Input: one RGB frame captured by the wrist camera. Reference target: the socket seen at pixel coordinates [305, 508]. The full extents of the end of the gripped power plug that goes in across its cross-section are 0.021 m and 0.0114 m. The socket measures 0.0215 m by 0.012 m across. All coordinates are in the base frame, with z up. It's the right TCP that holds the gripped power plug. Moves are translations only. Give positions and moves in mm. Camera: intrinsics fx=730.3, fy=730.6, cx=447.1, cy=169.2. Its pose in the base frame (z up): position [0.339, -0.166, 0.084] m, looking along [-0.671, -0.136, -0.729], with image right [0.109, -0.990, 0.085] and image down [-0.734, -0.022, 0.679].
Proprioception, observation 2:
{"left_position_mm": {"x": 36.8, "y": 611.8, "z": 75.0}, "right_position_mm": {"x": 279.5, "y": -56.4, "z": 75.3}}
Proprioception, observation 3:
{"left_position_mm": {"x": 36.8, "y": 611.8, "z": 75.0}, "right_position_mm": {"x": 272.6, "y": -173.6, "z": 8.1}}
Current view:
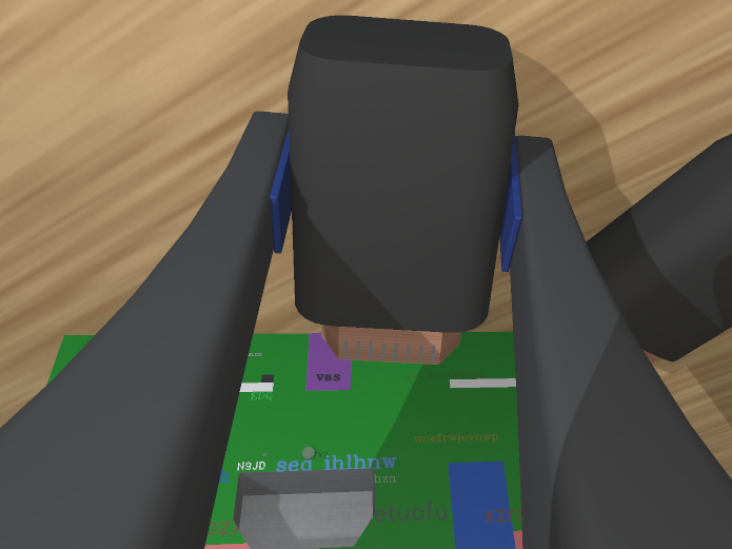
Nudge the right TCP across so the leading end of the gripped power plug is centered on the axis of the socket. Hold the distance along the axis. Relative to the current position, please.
{"x": 0.0, "y": 12.5, "z": 15.9}
